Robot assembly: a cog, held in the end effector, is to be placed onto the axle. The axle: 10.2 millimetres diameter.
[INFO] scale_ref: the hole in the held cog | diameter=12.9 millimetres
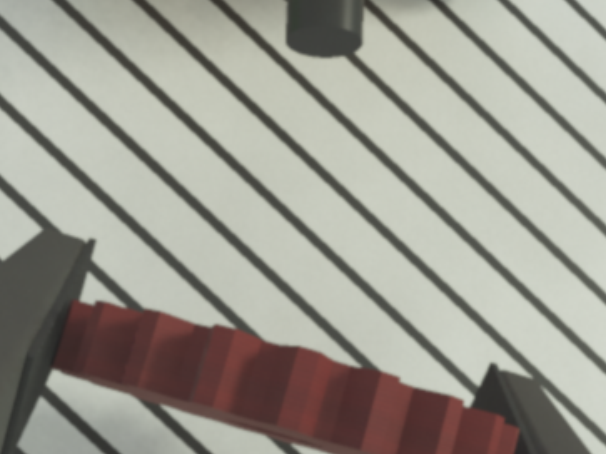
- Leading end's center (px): [290, 371]
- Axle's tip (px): [323, 42]
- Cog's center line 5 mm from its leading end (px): [279, 409]
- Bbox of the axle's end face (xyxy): [285, 25, 362, 58]
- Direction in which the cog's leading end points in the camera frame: [0.27, -0.95, 0.16]
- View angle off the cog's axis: 85°
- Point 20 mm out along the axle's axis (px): [318, 190]
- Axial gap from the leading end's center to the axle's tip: 4.31 cm
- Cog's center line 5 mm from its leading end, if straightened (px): [288, 411]
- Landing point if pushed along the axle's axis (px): [303, 46]

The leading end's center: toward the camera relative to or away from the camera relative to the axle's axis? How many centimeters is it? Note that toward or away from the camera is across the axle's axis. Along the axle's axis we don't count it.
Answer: 0.15 cm away

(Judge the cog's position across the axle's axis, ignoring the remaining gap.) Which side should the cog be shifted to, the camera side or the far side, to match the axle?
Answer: The camera side, 1.5 mm.

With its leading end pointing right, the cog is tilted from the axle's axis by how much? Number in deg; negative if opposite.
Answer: 13

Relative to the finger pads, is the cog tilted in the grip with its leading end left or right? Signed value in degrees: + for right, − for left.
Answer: 0

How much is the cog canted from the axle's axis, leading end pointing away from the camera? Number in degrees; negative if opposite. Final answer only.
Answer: 1
